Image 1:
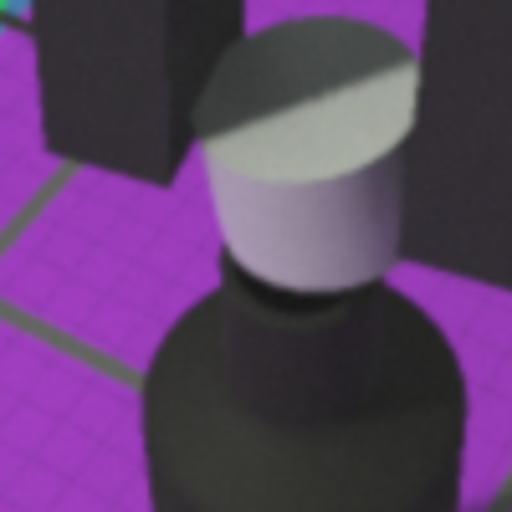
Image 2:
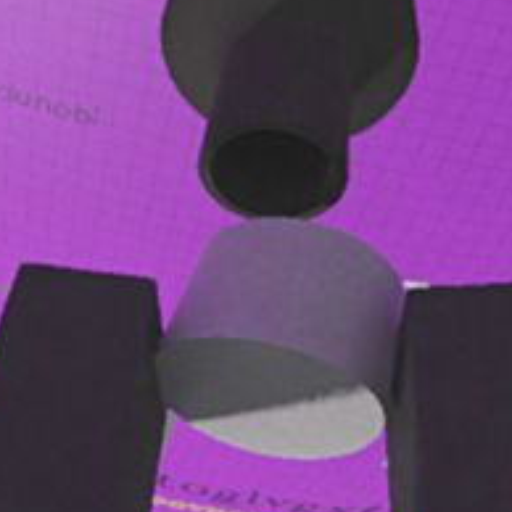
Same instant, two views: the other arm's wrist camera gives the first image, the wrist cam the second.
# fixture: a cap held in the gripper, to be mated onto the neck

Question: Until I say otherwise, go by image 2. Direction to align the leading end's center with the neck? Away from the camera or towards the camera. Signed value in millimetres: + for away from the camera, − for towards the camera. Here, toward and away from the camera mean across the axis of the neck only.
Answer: -3

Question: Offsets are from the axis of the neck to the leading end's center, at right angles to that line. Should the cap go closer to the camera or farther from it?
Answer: Closer

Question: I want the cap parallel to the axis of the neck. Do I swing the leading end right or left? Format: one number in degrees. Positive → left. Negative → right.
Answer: 9

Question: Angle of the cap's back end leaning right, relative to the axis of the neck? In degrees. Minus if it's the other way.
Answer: -9

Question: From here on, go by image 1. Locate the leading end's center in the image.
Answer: (331, 204)

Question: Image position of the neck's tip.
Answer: (302, 257)

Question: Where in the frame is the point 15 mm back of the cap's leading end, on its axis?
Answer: (309, 102)

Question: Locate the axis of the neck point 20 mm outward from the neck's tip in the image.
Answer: (300, 139)

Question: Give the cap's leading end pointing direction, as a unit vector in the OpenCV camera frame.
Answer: [0.13, 0.75, 0.64]

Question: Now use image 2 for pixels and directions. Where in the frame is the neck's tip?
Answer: (272, 176)

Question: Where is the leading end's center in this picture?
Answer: (300, 286)

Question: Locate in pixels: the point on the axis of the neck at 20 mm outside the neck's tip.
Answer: (255, 304)

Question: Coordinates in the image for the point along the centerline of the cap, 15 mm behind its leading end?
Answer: (266, 396)

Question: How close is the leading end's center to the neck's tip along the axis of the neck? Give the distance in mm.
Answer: 15 mm

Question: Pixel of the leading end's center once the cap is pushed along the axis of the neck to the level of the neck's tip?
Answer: (307, 195)

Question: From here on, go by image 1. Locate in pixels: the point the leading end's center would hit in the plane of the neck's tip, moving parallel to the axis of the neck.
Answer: (331, 289)

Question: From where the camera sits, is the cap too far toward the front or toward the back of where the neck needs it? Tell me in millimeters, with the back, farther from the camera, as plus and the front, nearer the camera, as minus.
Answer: -4 mm

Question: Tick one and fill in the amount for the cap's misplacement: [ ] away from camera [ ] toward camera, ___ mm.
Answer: Toward camera, 4 mm
